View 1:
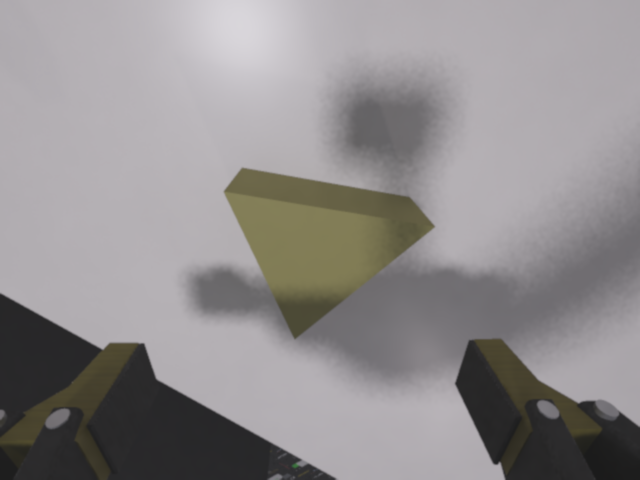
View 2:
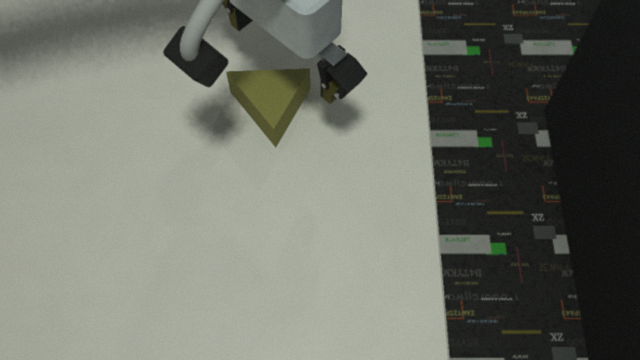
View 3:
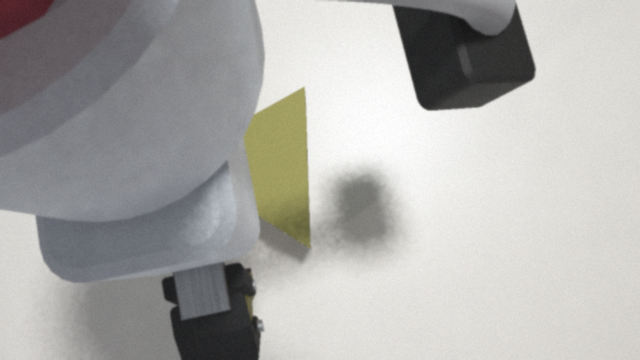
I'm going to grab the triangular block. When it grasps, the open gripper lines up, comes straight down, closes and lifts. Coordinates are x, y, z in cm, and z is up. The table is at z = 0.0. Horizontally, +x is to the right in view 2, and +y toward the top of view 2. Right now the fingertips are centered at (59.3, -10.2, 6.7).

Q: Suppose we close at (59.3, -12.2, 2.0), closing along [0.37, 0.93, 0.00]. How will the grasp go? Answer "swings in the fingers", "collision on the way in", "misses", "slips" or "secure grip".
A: secure grip
